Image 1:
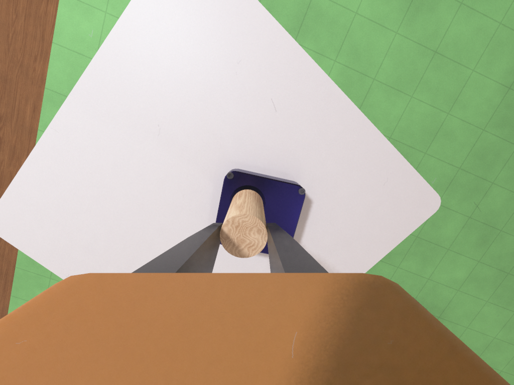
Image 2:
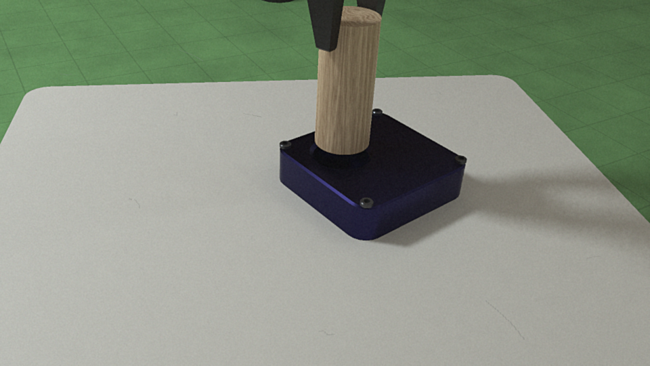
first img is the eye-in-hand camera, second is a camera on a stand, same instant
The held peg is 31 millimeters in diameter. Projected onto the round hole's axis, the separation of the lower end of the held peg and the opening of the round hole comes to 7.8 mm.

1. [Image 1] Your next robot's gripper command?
It's lined up and straight, so slide it straight in.
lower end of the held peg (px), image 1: (247, 204)
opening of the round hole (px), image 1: (247, 202)
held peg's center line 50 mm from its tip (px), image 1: (245, 223)
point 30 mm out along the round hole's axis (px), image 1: (246, 212)
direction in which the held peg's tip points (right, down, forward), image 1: [0.00, -0.23, 0.97]
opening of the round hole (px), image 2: (341, 152)
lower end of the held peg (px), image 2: (341, 140)
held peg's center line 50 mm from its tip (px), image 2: (347, 57)
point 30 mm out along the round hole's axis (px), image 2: (344, 105)
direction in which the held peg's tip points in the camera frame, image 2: [-0.05, 0.83, 0.56]
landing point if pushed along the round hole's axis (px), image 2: (341, 152)
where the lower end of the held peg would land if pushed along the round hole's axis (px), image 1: (247, 202)
